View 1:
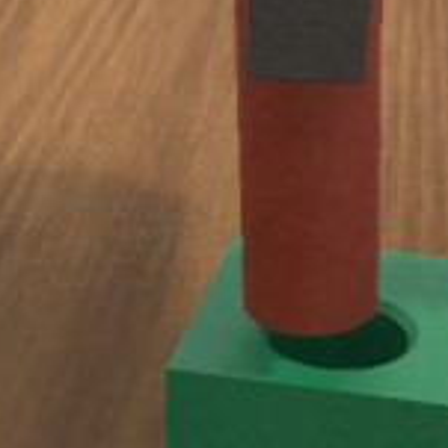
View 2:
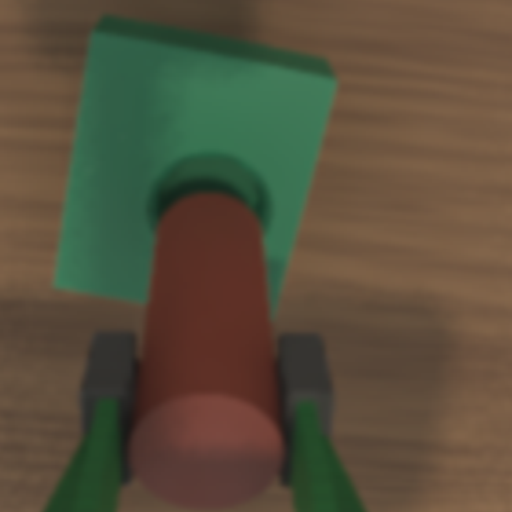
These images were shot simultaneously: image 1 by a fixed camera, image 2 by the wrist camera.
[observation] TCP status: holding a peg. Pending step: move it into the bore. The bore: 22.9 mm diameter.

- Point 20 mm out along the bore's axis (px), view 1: [344, 220]
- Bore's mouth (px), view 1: [339, 329]
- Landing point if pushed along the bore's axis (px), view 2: [209, 232]
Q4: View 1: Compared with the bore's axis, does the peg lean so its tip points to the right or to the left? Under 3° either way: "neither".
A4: neither
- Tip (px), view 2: [209, 242]
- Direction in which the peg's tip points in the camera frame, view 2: [0.00, -0.54, 0.84]
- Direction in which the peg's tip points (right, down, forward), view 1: [0.02, 0.89, 0.46]
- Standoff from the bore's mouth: 5.0 mm
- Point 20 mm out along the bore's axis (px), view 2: [209, 253]
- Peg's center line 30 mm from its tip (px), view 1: [309, 133]
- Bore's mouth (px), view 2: [209, 210]
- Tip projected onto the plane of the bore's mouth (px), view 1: [309, 328]
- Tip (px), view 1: [310, 301]
